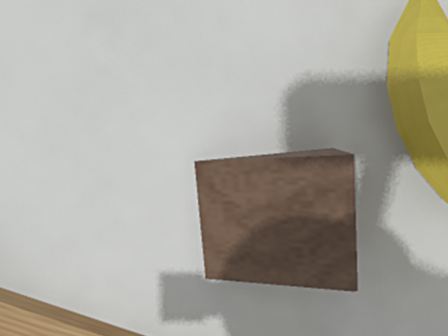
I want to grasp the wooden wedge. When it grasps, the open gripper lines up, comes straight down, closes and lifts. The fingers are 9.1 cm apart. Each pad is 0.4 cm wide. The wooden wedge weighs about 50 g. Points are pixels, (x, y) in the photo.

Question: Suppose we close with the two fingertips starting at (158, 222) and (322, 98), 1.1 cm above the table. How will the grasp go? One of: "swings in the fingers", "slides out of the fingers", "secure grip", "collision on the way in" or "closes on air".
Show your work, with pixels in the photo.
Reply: Way in: clear.
The fingers overlap it by 0.7 cm from their tips.
They meet a corner or a slope.
That's too steep for friction to hold.
Answer: slides out of the fingers
